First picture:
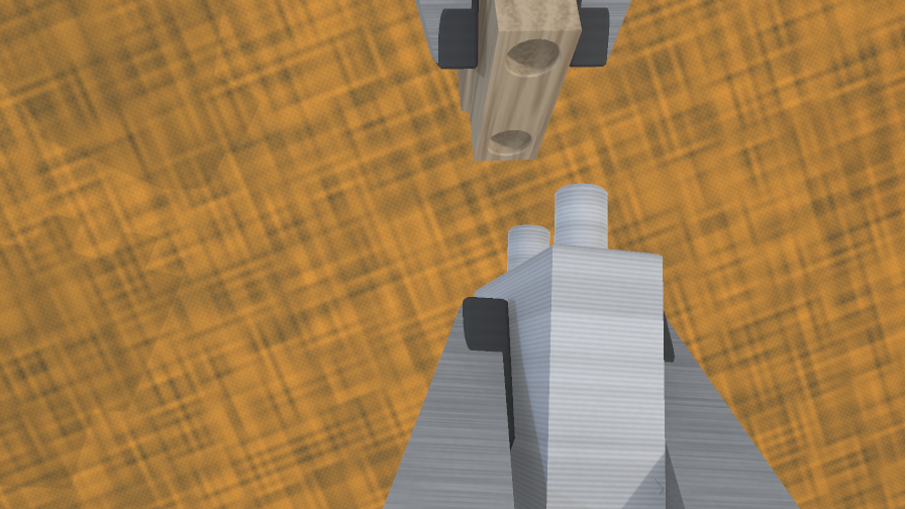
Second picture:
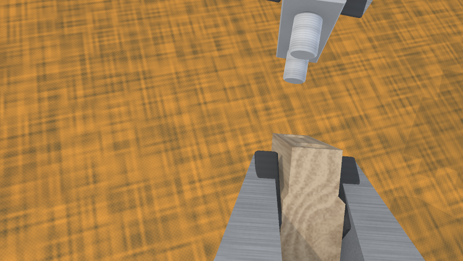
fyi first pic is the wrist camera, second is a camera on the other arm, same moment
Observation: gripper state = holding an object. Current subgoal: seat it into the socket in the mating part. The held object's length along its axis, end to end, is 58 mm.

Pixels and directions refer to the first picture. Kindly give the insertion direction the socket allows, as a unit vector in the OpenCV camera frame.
[-0.08, -0.92, 0.38]

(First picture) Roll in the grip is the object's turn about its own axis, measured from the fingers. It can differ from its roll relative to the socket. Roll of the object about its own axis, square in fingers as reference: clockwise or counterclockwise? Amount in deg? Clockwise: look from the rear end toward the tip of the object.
clockwise, 7°

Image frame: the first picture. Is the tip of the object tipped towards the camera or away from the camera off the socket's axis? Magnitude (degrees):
towards, 9°

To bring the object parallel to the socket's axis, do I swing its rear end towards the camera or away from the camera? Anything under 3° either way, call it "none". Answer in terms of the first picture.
towards

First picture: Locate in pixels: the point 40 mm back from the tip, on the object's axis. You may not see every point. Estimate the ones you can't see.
[546, 452]

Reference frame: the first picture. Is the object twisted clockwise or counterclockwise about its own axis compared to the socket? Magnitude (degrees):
clockwise, 7°

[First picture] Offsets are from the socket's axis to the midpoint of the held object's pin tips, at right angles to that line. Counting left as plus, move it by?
3.0 mm

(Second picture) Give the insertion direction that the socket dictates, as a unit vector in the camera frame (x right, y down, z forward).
[-0.07, 0.99, 0.08]

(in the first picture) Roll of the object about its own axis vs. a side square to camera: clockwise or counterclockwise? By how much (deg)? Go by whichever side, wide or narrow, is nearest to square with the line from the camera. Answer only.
clockwise, 19°

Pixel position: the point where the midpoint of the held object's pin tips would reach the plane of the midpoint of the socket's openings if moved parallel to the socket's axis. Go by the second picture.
[291, 139]

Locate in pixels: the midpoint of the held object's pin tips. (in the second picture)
[297, 69]

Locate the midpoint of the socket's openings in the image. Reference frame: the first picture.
[520, 105]

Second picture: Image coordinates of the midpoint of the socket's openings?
[301, 140]

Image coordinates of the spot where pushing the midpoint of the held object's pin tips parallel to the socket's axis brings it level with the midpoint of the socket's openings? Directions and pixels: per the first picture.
[536, 104]

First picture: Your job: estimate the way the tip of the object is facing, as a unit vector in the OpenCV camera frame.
[0.05, -0.98, 0.21]

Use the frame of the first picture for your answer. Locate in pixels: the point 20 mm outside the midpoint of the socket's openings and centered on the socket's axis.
[533, 201]

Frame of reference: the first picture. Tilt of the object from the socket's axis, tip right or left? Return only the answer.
right

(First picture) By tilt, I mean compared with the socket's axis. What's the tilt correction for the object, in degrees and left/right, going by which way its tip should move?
9° left

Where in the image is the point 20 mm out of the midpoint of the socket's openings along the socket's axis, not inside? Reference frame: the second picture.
[306, 77]

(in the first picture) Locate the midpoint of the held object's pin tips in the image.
[552, 211]

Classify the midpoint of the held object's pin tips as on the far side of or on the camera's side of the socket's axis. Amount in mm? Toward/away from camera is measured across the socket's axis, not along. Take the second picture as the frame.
camera's side, 0.7 mm
